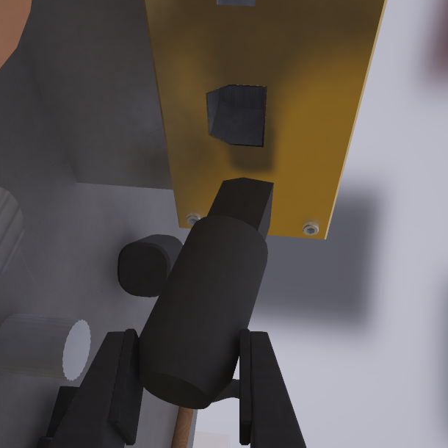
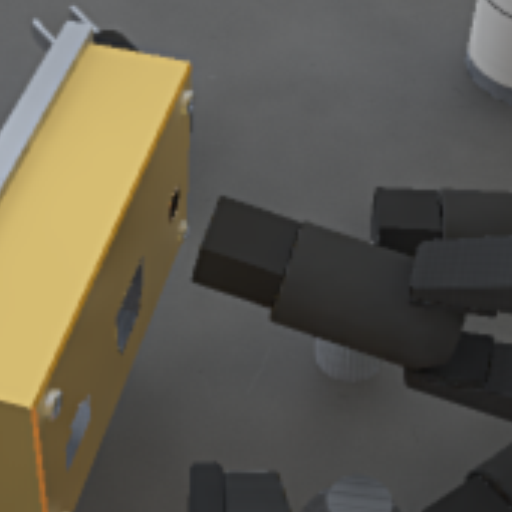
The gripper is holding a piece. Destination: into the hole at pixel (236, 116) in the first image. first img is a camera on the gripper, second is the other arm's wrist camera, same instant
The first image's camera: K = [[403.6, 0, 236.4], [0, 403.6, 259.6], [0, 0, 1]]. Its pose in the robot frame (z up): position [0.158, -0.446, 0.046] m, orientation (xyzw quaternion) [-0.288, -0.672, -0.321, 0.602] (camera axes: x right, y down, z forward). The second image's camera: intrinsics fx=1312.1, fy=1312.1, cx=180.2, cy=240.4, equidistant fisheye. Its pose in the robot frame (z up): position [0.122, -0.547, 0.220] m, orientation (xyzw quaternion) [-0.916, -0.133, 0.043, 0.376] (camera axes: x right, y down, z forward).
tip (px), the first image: (247,200)
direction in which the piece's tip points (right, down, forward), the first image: [0.27, -0.75, 0.60]
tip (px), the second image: (204,242)
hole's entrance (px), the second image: (129,310)
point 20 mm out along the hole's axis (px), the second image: (233,334)
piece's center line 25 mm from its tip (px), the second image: (327,284)
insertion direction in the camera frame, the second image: [-0.96, -0.21, 0.18]
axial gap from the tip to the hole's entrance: 9 mm
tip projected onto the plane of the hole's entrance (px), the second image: (156,231)
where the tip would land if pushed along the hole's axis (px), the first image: (251,176)

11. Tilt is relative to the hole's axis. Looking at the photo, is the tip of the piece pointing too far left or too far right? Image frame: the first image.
It's pointing too far right.

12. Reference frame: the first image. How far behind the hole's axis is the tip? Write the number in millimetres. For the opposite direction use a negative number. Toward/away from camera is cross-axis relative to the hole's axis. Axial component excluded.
17

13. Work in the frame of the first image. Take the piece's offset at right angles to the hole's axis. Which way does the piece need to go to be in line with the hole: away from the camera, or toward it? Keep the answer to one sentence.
It needs to go toward the camera.

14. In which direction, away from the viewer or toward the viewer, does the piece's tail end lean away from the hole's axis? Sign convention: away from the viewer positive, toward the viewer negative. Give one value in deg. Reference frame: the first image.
1

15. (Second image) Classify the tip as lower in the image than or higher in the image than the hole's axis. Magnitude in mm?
16 mm higher

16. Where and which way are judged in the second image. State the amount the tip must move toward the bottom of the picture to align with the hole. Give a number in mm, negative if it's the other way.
16

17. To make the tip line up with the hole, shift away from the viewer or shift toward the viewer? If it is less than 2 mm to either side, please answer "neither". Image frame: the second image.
toward

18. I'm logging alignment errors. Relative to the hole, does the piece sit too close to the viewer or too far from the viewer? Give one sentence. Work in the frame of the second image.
It sits too far from the viewer.
